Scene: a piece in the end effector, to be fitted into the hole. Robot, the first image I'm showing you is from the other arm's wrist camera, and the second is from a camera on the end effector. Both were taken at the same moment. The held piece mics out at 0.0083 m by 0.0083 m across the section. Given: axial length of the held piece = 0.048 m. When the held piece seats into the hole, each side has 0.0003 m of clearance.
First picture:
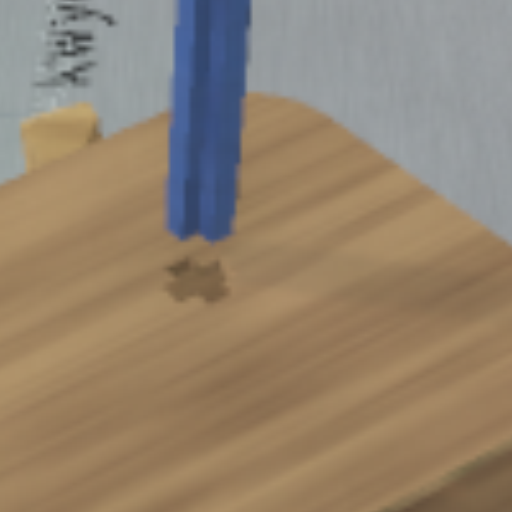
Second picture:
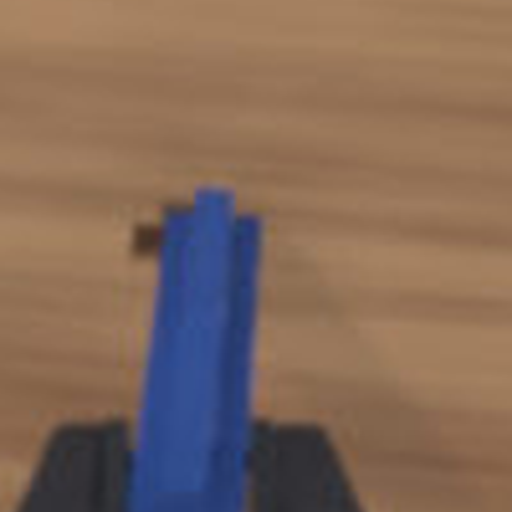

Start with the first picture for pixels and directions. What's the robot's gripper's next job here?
Swing the piece's tail end 3.7° left and 2.7° closer to the camera, pivoting on its tip. Roll it 2.2° clockwise, as seen from its tail end. Shift the piece 5.5 mm closer to the camera. Then guide it straight in.
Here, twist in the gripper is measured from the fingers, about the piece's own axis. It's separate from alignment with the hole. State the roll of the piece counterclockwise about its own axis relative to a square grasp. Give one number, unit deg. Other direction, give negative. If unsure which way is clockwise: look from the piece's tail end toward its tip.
-0.6
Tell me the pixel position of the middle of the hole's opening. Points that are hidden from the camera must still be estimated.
(199, 280)
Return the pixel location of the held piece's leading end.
(200, 223)
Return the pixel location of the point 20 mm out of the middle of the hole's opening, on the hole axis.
(197, 140)
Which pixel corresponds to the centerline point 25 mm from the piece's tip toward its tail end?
(212, 36)
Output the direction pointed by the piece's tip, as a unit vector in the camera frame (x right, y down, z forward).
[-0.03, 0.71, 0.70]
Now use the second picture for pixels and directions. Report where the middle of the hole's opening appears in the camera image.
(180, 246)
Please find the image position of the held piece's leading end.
(214, 230)
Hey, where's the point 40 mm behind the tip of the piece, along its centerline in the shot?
(189, 477)
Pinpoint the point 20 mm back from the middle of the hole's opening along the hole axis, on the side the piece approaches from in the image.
(147, 355)
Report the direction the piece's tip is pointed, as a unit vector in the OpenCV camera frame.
[0.05, -0.30, 0.95]
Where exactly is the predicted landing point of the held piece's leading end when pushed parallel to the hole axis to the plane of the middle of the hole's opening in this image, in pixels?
(220, 208)
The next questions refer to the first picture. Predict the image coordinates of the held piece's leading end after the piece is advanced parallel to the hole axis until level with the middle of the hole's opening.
(200, 252)
